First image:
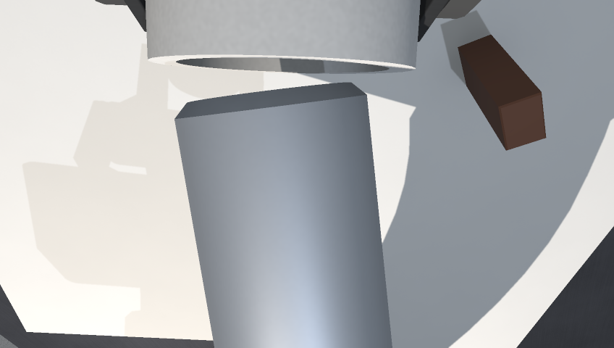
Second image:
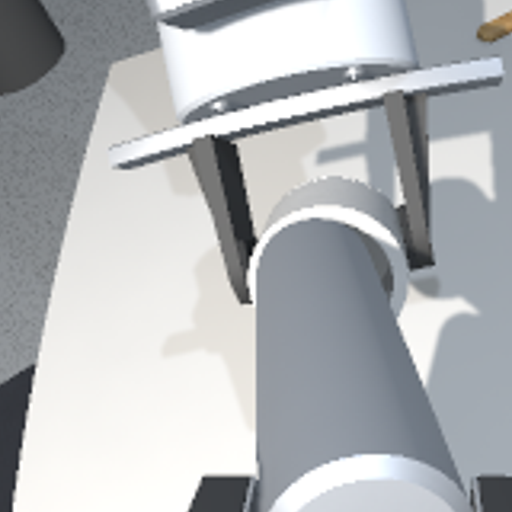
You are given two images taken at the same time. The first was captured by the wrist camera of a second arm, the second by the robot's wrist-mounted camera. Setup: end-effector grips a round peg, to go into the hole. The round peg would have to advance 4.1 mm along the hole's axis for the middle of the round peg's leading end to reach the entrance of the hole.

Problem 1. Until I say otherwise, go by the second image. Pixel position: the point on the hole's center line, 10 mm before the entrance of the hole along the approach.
(325, 297)
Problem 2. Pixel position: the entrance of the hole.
(328, 282)
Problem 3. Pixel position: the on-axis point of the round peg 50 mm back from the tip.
(329, 351)
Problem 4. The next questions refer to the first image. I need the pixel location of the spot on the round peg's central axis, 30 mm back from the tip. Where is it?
(296, 284)
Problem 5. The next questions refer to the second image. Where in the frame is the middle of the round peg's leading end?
(313, 270)
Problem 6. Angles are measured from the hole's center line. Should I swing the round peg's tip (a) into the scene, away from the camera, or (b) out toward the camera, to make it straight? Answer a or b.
b
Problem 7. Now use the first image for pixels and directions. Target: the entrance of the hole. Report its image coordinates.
(284, 66)
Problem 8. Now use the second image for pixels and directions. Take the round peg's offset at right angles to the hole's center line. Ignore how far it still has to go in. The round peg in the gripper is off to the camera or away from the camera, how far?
To the camera, 3.9 mm.
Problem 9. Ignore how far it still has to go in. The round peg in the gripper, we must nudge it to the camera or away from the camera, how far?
Away from the camera, 3.9 mm.
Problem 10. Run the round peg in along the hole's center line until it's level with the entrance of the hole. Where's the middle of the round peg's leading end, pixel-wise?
(315, 264)
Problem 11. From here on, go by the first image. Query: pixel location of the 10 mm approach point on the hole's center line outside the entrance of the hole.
(283, 130)
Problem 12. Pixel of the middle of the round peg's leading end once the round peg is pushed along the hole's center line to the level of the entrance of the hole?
(270, 64)
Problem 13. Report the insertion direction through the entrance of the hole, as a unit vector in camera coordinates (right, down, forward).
[0.03, -0.98, -0.18]
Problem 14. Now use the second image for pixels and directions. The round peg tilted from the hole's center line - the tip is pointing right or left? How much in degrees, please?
Left, 7 degrees
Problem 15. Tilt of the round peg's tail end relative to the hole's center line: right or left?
Right
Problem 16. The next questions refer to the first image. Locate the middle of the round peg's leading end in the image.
(270, 92)
